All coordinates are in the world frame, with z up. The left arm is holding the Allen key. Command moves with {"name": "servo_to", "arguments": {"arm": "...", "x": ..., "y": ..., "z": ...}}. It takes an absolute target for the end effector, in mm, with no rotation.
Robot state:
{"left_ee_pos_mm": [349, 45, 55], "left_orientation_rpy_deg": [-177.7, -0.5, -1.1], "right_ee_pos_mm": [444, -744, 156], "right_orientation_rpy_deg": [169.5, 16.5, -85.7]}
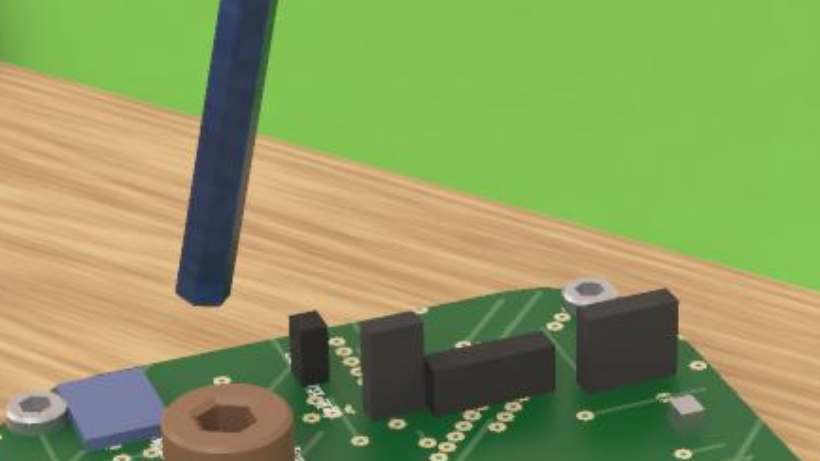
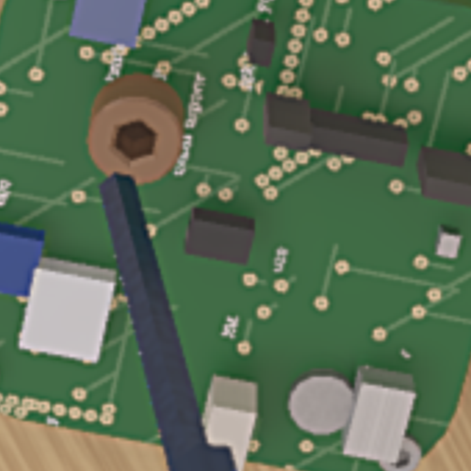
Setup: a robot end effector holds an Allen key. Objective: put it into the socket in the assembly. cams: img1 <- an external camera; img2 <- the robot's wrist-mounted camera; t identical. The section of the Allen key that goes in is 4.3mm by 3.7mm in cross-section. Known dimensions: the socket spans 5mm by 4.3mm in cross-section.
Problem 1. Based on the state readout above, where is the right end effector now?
[444, -744, 156]

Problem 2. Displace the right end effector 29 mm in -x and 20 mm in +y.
{"name": "servo_to", "arguments": {"arm": "right", "x": 415, "y": -724, "z": 156}}
